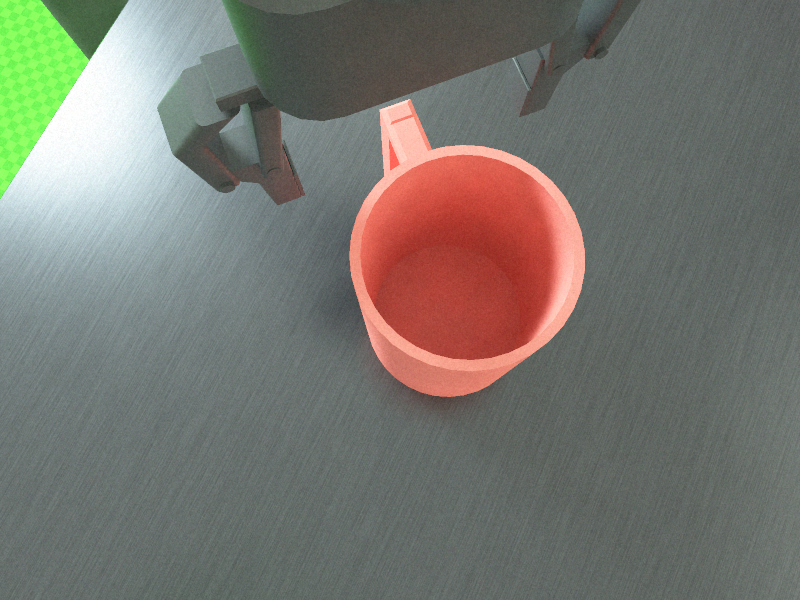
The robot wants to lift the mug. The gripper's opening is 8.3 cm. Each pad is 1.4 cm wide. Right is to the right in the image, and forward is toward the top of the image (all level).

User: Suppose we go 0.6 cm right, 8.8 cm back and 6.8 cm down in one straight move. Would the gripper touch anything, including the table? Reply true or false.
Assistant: true
